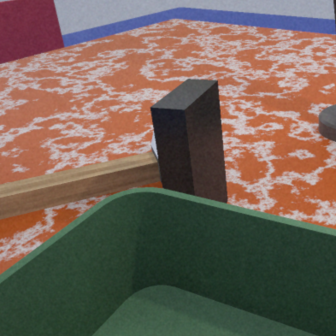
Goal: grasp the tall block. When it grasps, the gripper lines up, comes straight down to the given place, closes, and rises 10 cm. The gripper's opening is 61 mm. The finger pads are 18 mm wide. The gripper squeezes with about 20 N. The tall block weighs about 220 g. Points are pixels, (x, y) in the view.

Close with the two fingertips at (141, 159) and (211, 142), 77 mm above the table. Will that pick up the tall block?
No
